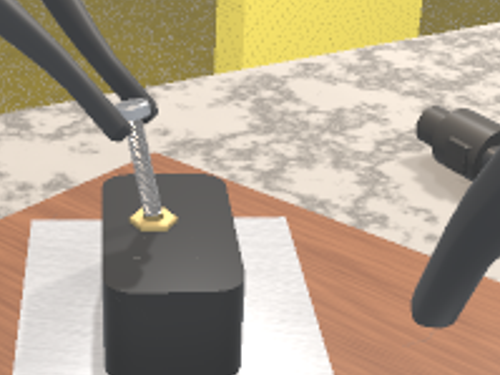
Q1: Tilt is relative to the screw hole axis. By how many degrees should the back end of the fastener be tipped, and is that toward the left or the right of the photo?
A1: 12°, toward the right.
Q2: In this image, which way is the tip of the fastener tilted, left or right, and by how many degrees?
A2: Right, 12 degrees
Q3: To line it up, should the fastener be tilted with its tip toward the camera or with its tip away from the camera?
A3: Tilt it 8° with its tip away from the camera.
